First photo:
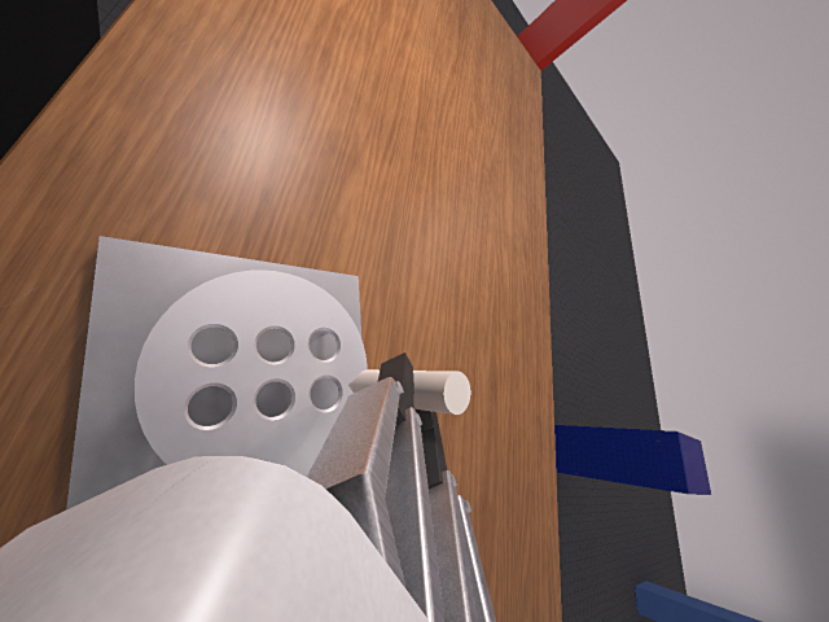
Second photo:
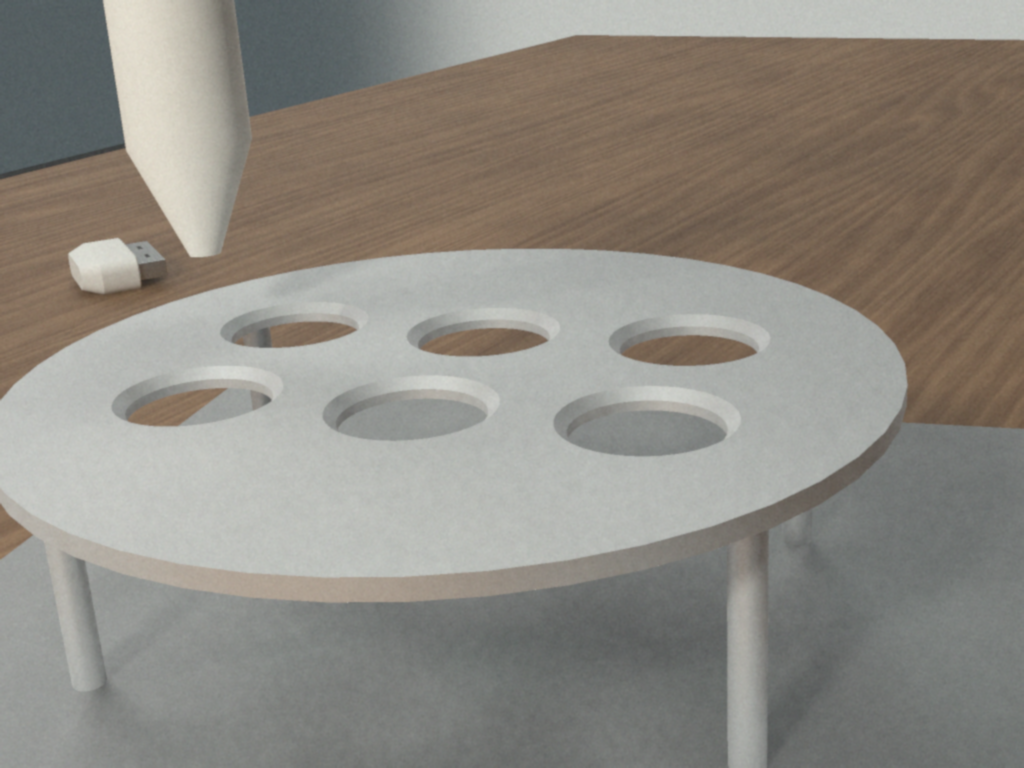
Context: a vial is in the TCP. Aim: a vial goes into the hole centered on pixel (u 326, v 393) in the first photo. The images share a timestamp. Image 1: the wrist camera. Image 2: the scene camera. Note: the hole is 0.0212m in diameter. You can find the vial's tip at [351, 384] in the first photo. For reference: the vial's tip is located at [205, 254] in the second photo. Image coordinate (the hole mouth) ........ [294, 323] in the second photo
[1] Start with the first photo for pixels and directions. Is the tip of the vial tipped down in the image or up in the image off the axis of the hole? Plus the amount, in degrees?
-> 5° up
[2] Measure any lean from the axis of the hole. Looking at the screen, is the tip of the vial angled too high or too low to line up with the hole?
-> Too high
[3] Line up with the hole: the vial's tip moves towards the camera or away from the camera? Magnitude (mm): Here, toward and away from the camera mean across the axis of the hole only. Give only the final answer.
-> 12.3 mm towards
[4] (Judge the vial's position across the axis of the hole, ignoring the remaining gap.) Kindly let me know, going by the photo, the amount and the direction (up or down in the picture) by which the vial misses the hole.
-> Up, 4.6 mm
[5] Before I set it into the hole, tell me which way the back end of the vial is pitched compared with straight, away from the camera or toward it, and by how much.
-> Away from the camera by 3°
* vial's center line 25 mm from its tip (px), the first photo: [373, 386]
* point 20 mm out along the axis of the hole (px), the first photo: [340, 392]
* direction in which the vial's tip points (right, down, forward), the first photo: [-0.69, 0.12, 0.72]
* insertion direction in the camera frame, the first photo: [-0.64, 0.21, 0.74]
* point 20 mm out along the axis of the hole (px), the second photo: [280, 206]
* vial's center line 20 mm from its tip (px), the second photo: [187, 130]
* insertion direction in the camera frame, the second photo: [0.06, 0.94, 0.35]
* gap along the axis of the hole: 12.9 mm
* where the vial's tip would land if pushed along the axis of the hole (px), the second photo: [215, 329]
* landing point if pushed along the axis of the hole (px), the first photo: [342, 385]
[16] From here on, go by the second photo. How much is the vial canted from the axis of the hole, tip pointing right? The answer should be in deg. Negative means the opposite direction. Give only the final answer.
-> 0
